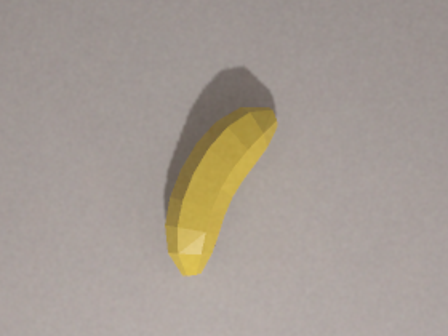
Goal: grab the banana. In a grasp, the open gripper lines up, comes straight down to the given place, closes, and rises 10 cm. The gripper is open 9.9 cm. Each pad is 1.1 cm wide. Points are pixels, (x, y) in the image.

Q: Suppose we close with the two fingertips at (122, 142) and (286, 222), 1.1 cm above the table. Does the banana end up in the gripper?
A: Yes.
